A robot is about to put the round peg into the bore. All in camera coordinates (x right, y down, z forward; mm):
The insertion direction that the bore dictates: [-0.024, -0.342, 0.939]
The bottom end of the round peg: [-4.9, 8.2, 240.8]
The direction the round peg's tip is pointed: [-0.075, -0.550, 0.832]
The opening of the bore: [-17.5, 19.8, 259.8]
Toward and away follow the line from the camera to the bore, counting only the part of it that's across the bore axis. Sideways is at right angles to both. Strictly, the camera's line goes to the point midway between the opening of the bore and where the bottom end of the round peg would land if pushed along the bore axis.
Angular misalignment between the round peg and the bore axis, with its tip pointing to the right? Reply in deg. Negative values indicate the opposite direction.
-4
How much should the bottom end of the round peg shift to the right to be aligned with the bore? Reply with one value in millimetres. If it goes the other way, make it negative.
-11
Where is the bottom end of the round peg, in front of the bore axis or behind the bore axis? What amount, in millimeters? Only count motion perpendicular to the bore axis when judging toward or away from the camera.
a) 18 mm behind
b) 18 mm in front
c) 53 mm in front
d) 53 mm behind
b
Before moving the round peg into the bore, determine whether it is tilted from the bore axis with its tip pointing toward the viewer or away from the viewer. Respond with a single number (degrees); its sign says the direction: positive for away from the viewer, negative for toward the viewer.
-13
